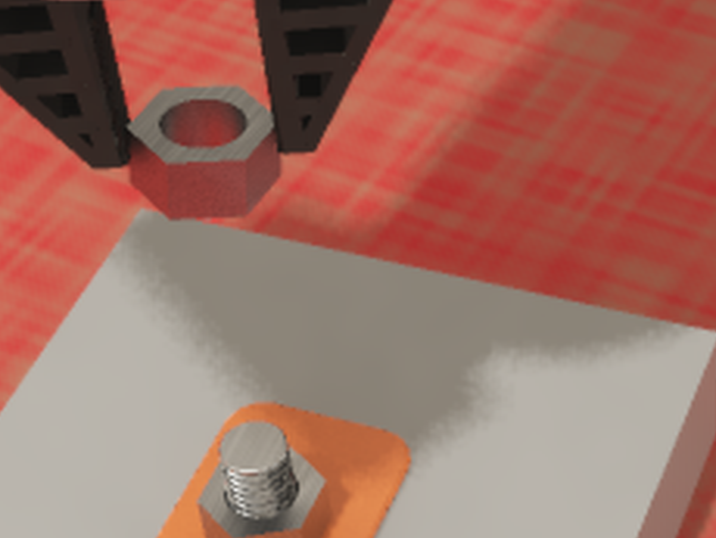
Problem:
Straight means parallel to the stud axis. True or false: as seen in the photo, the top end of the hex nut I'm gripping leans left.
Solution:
False
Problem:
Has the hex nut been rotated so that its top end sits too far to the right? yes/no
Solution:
yes
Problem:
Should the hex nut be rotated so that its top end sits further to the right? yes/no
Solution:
no
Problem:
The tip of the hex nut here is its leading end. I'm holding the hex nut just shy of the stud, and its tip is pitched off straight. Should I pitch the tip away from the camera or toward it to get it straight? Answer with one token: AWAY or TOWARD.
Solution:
AWAY
